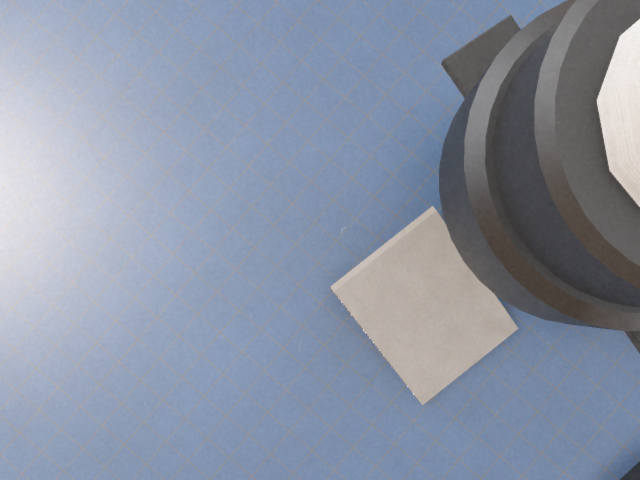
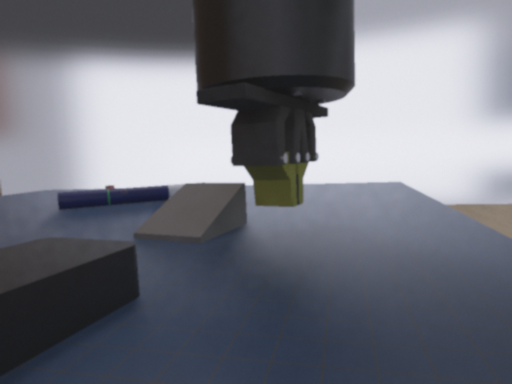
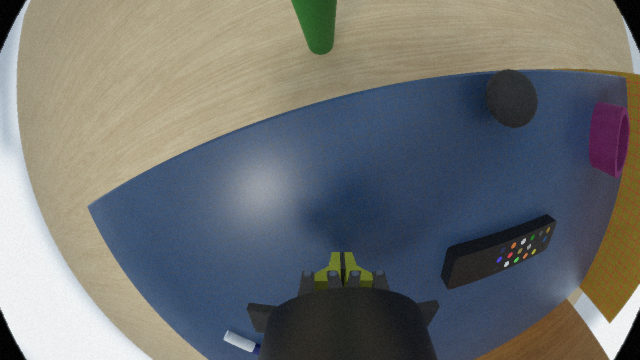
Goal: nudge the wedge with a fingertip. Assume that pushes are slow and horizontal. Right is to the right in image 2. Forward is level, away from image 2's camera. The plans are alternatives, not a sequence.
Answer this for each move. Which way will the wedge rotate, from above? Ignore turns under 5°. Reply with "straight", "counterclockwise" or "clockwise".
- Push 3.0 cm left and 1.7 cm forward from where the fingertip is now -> straight
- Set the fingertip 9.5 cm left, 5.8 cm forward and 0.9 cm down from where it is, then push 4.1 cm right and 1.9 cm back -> clockwise
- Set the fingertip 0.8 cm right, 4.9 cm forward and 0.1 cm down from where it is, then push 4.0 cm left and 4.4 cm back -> clockwise
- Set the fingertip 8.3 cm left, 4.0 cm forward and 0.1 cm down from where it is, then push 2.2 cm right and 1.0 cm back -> straight
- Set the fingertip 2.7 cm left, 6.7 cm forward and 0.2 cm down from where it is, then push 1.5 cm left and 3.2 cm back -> straight
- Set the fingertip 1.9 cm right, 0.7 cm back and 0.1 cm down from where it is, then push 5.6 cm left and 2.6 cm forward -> straight
